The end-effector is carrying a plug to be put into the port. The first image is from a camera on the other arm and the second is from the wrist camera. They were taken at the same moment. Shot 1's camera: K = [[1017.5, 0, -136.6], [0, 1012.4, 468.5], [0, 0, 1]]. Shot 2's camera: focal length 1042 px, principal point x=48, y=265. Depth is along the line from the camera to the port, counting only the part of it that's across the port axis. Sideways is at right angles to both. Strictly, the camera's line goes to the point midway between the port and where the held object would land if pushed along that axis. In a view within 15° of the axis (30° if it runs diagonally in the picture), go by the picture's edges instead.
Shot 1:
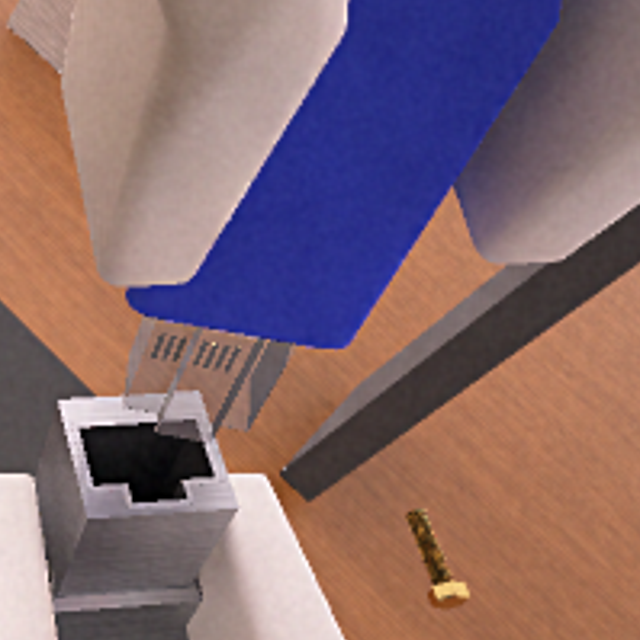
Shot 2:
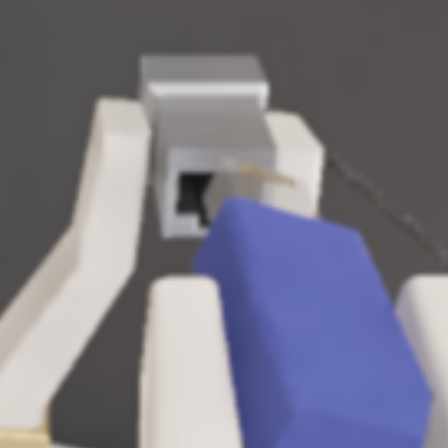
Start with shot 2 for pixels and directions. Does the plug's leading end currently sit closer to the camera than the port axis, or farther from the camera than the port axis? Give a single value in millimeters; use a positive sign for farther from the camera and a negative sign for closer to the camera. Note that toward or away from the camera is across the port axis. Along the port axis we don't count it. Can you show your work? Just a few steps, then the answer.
Shot 2: tip at x=253, y=187, port at x=219, y=193
Shot 1: tip at x=186, y=393, port at x=145, y=452
Let g be the gap along the axis, d the offset away from shot 2's camera, and s the offset to the right in shot 2
s ≈ 4.6 mm
In shot 2 it looks 0.6 mm out along the axis: 0.53 g + 0.85 d - 0.03 s = 0.6
In shot 1 it looks 6.6 mm out along the axis: 0.61 g - 0.48 d + 0.63 s = 6.6
Solving: g = 4.5 mm, d = -2.0 mm
So: -2.0

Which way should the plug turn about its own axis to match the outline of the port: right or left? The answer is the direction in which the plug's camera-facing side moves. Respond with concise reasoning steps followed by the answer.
Across its tip, its midline runs from x=213, y=176 to x=293, y=199
Matched to the port, that would run from x=209, y=188 to x=297, y=187
So it's rolled about 19° right
So: Left

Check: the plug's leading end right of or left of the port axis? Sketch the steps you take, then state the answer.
Tip at x=253, y=187, port at x=219, y=193
Gap along the axis ≈ 4.5 mm
Pushed straight in, it lands at x=248, y=171
Its miss has a component of 34.2 px right
Scale that way ≈ 7.47 px/mm
Offset = 34.2 / 7.47 = 4.6 mm
So: Right
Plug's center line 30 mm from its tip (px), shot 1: x=306, y=137
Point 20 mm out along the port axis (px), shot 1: x=207, y=313
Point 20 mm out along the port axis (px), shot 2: x=242, y=276
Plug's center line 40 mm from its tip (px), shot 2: x=321, y=388
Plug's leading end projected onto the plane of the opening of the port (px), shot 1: x=173, y=421

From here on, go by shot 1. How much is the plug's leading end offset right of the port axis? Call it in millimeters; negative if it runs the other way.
+1.2

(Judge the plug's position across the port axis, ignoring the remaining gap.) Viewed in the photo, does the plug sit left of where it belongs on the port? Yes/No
No
